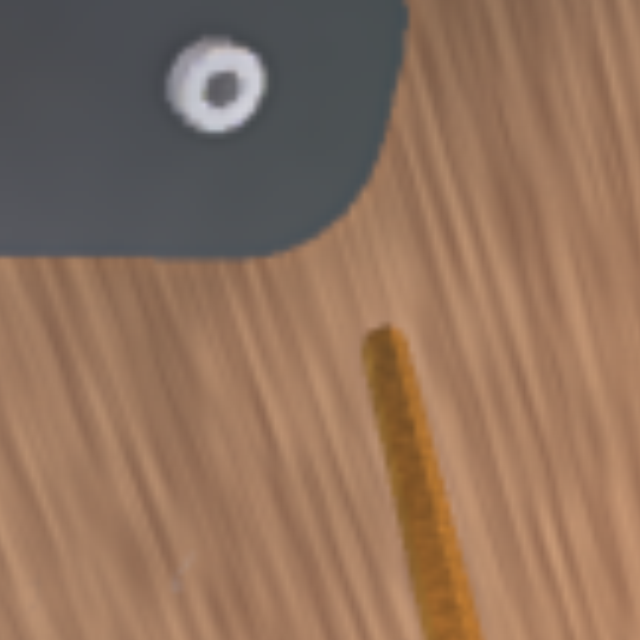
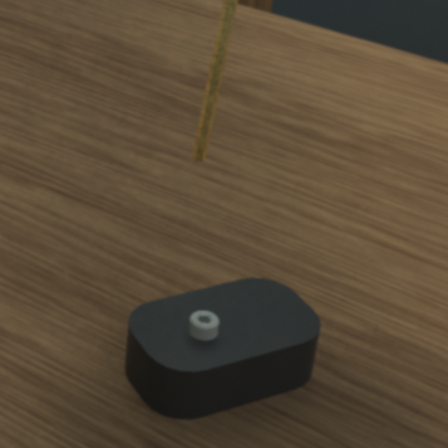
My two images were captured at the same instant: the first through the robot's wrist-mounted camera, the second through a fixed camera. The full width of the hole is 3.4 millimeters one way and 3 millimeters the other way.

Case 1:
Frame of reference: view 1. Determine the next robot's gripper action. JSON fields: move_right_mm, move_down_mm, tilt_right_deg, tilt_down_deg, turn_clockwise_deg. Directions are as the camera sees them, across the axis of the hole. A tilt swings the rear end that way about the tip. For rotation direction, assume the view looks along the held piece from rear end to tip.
{"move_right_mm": -0.4, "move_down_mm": -9.6, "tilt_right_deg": 13, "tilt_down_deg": -10, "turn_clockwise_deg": 1}
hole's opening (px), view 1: (223, 90)
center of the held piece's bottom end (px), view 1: (383, 342)
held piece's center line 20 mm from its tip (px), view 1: (417, 485)
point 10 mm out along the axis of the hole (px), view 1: (264, 116)
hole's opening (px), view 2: (204, 318)
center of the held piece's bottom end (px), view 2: (198, 159)
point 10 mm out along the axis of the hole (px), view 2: (208, 284)
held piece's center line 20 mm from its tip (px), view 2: (215, 75)
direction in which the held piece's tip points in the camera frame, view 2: [-0.18, 0.96, 0.20]
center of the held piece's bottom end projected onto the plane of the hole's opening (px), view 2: (183, 296)
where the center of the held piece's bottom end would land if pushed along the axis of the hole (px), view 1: (207, 203)
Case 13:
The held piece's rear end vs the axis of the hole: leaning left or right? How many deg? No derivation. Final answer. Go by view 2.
5 degrees right
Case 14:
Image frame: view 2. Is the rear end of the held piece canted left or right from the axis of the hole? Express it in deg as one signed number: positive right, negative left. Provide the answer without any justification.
5
